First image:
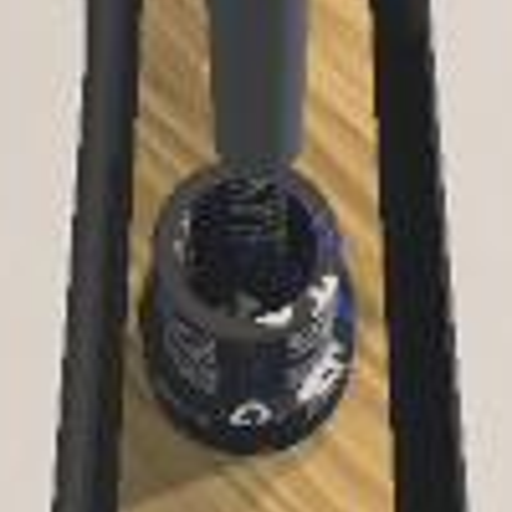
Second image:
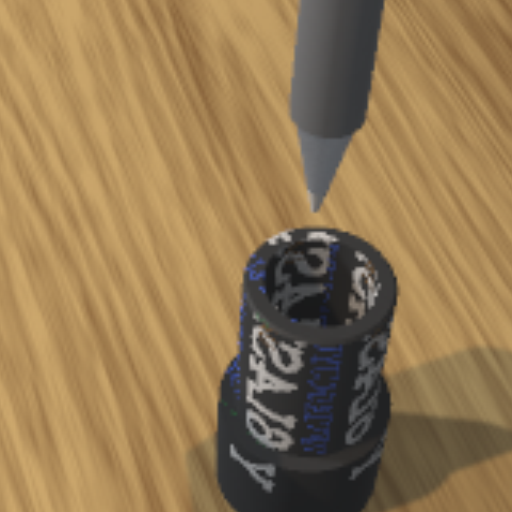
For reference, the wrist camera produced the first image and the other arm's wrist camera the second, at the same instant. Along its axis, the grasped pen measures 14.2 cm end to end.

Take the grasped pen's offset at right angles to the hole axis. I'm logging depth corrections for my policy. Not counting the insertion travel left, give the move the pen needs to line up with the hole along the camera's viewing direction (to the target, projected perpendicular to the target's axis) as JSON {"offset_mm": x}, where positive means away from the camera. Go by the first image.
{"offset_mm": -1.9}
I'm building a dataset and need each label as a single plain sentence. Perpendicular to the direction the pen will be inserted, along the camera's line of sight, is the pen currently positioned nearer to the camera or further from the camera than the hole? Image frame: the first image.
It is positioned further from the camera.
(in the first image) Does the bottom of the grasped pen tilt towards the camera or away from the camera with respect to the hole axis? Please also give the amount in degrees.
away, 1°
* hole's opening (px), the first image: (246, 247)
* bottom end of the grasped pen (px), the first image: (258, 183)
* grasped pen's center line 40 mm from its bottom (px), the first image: (258, 23)
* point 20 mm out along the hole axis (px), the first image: (246, 179)
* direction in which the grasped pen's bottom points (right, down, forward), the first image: [0.00, 0.48, 0.88]
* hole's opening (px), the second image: (320, 281)
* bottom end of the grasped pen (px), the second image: (314, 210)
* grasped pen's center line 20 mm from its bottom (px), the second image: (334, 59)
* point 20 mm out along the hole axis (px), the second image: (338, 151)
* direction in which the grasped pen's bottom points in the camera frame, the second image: [-0.08, 0.65, 0.76]
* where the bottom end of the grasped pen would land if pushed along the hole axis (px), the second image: (305, 290)
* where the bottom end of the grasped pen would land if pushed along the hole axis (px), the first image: (258, 226)
